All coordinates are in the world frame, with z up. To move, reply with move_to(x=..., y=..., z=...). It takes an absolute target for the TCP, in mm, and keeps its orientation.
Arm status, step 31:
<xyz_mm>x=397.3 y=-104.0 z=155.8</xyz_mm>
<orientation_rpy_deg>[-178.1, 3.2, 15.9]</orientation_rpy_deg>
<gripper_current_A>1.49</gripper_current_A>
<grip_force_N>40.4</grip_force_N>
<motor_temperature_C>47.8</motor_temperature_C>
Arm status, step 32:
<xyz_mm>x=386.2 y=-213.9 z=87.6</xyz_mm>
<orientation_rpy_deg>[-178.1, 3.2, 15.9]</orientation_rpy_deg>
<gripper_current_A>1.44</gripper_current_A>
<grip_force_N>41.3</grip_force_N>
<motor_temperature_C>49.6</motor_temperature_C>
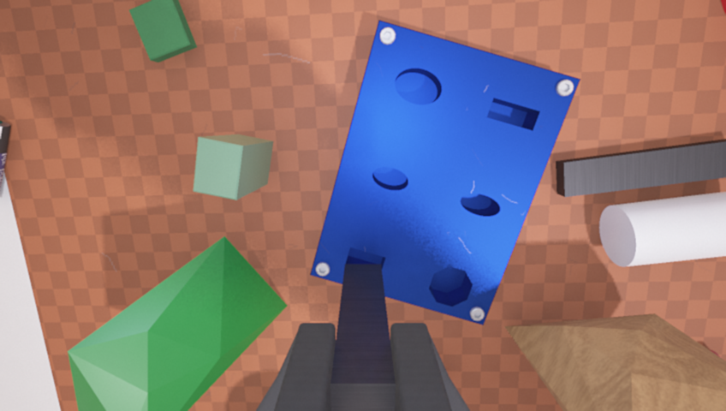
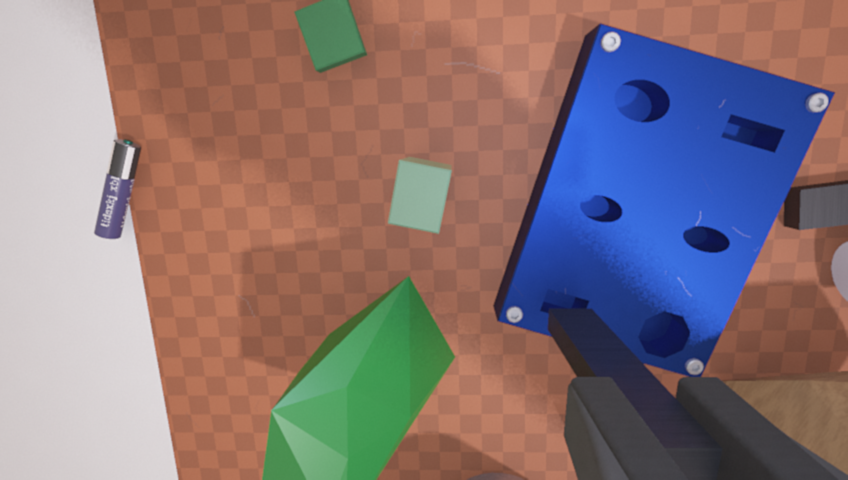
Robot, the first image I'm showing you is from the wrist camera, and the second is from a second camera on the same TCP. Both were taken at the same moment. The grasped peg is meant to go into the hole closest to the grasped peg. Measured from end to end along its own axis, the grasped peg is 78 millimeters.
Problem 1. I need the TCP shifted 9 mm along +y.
move_to(x=386.2, y=-204.9, z=87.6)

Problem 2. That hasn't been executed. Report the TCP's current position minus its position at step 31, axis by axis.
x=-11.1 y=-109.9 z=-68.2

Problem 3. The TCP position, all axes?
x=386.2 y=-213.9 z=87.6
